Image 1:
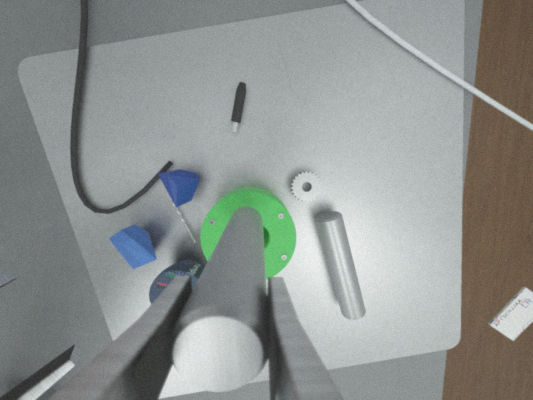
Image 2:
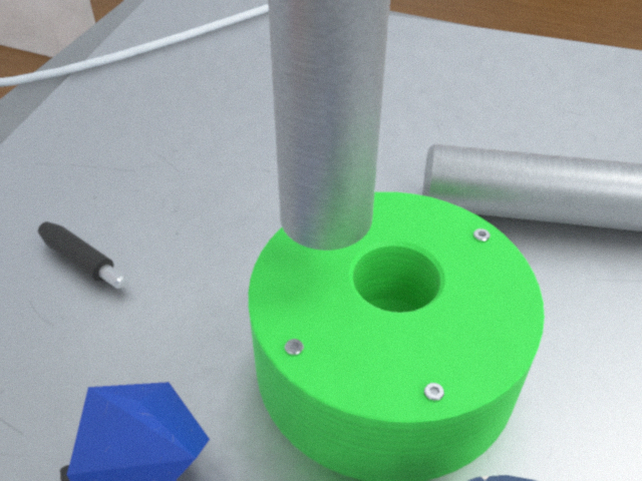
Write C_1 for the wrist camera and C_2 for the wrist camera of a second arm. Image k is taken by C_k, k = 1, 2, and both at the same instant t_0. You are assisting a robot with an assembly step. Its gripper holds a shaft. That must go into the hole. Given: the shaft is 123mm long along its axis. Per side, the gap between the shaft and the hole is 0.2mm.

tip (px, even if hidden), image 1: (246,221)
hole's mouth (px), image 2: (396,275)
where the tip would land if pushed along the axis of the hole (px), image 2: (325,265)
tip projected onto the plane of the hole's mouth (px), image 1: (247,215)
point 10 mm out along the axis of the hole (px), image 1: (254,242)
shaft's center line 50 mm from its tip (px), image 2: (328,77)
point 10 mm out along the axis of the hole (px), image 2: (399,253)
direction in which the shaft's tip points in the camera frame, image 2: [0.00, 0.69, 0.72]
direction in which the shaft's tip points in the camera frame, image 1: [-0.03, -0.19, 0.98]
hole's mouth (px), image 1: (254,238)

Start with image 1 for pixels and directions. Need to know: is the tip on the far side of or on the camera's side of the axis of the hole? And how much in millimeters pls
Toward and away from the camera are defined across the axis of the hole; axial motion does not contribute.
camera's side, 21.1 mm
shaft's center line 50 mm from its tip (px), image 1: (241,245)
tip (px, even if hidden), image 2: (326,221)

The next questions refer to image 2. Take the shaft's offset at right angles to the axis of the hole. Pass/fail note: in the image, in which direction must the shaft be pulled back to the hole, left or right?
Right

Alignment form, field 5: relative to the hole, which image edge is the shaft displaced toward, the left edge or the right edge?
Left edge
